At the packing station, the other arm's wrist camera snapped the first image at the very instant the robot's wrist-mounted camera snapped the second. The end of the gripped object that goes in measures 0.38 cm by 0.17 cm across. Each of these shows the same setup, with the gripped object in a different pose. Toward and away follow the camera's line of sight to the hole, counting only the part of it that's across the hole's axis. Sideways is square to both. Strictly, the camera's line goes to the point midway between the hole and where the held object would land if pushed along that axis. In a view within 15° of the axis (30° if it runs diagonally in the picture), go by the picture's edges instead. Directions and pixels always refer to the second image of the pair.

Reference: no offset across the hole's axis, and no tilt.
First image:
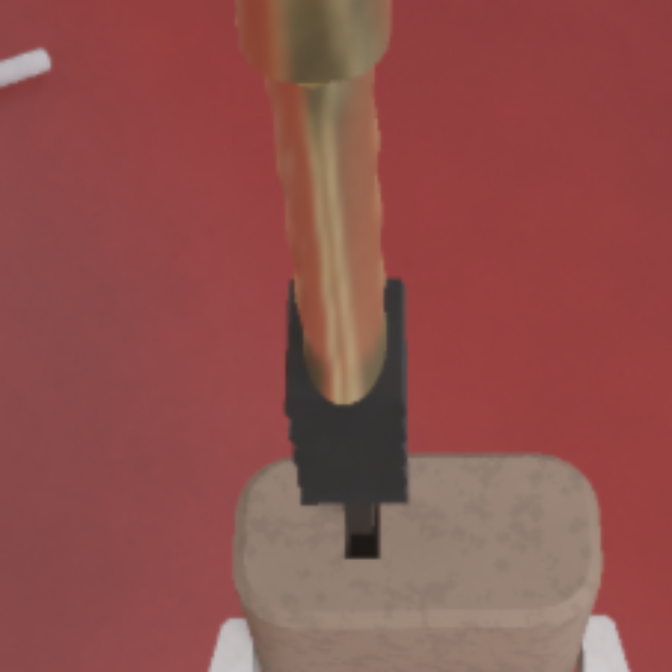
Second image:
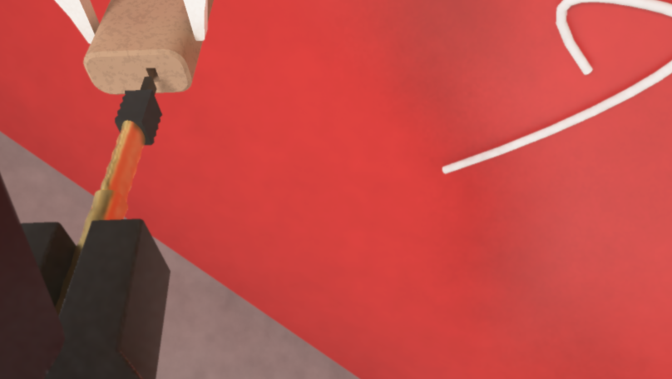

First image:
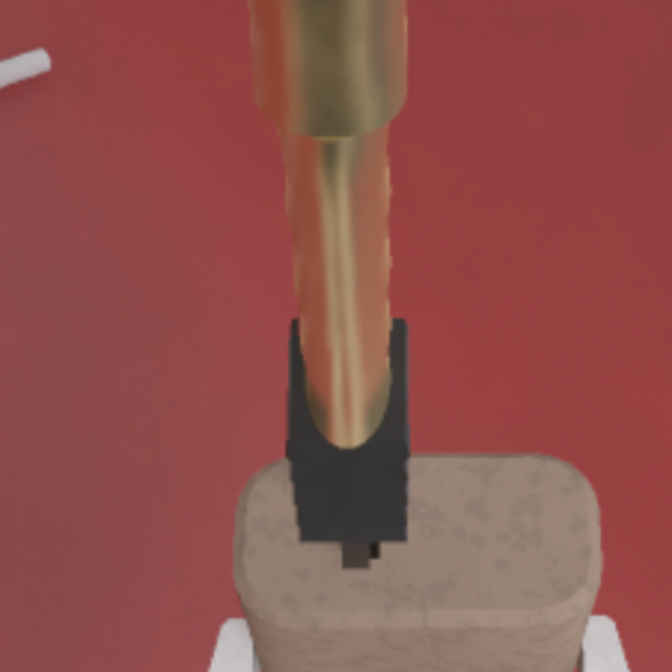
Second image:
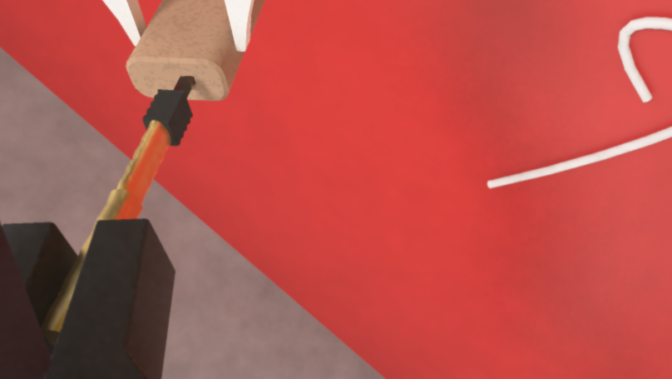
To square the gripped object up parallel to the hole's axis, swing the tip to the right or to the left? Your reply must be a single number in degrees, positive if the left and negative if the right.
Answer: 1.1
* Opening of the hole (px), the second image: [191, 83]
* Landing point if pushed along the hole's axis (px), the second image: [189, 74]

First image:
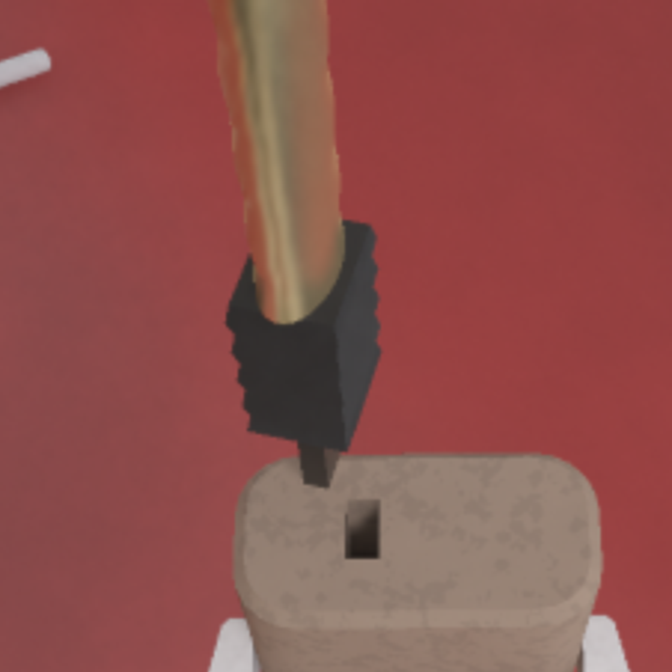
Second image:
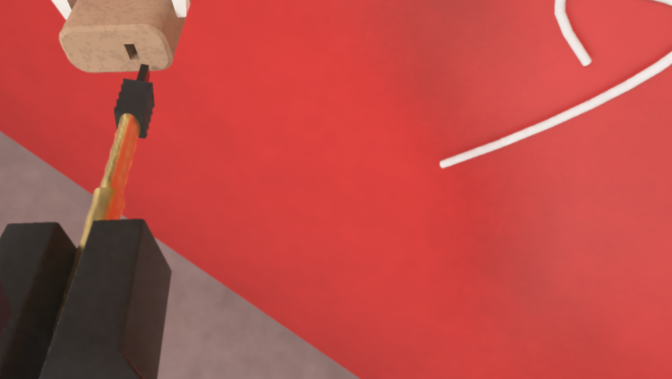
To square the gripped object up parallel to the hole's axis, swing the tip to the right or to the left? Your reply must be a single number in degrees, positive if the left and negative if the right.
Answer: -2.4
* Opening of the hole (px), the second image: [132, 52]
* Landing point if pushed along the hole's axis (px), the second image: [147, 64]

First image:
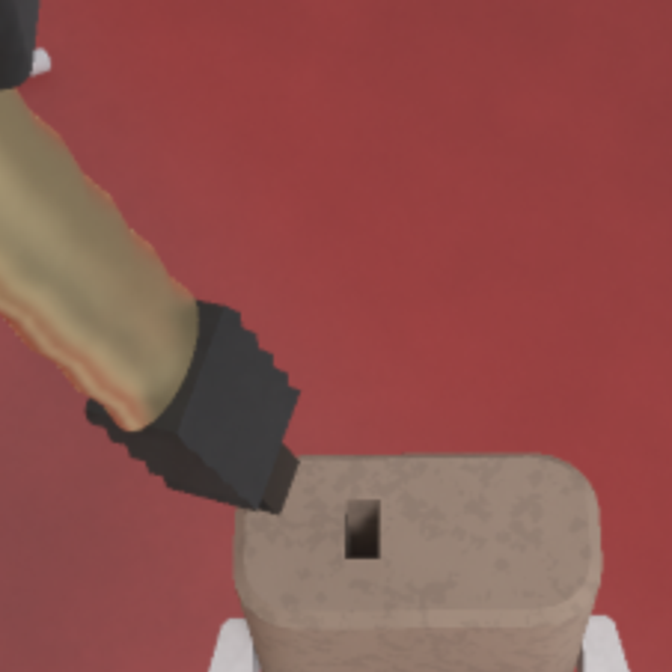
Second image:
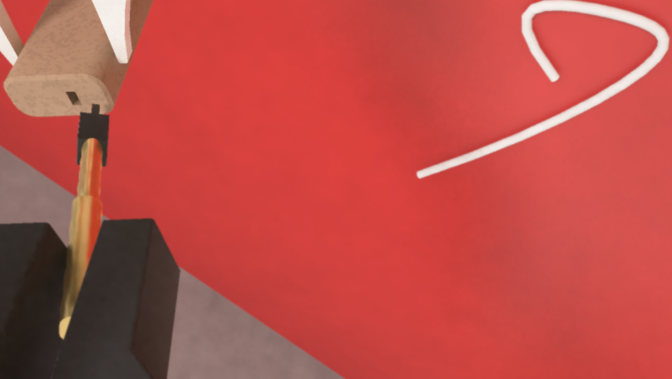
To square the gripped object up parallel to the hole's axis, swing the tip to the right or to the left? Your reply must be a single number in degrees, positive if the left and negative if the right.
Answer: -7.7
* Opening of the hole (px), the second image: [74, 98]
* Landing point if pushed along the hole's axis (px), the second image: [98, 103]

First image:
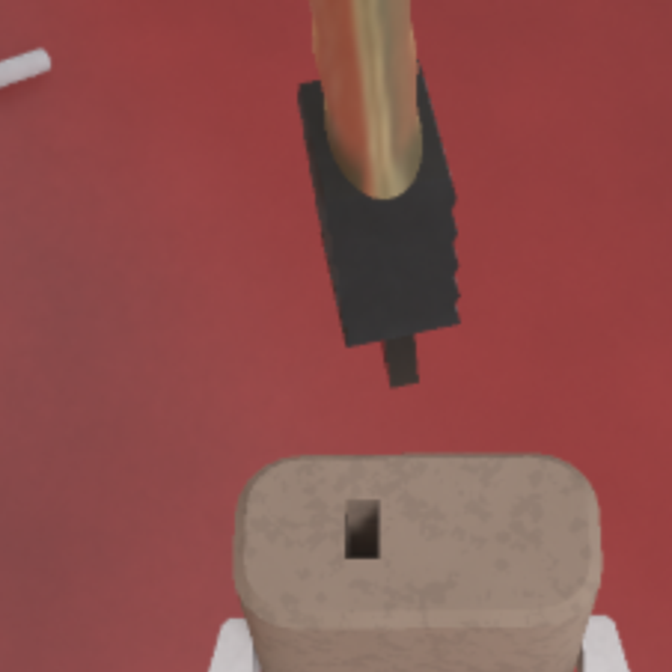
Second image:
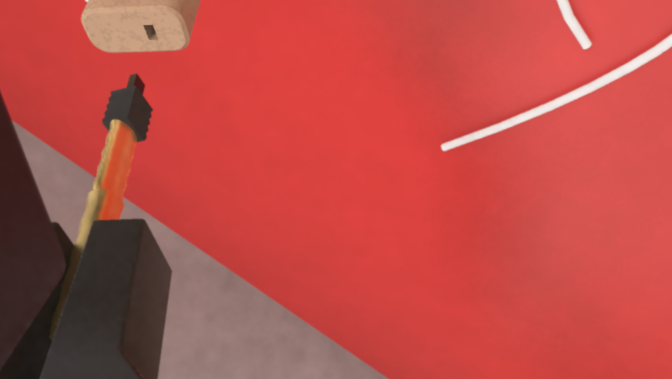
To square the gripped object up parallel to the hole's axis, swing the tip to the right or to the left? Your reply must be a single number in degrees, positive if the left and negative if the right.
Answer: -2.3
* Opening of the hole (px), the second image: [150, 32]
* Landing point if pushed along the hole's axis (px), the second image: [147, 50]
